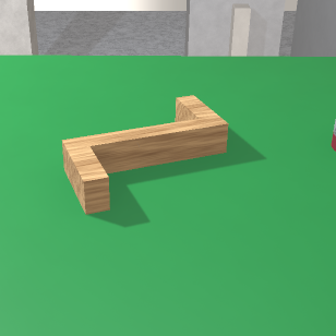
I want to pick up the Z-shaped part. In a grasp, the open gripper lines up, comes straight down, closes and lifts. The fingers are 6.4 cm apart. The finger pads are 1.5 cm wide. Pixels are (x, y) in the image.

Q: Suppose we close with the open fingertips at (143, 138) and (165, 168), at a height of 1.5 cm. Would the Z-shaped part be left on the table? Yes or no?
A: No
